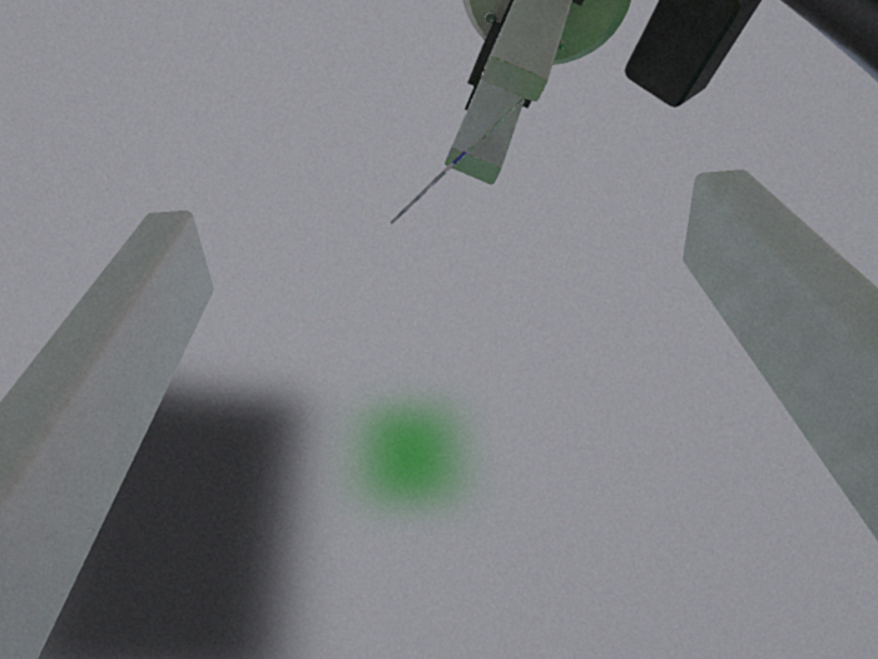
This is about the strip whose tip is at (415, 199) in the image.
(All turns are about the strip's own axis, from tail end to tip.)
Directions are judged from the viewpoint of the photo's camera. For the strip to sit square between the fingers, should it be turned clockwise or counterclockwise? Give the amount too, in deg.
counterclockwise, 16.6°

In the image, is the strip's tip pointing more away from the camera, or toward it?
toward

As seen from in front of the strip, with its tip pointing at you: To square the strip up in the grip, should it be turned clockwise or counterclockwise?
counterclockwise

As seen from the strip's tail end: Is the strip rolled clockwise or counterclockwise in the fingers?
counterclockwise
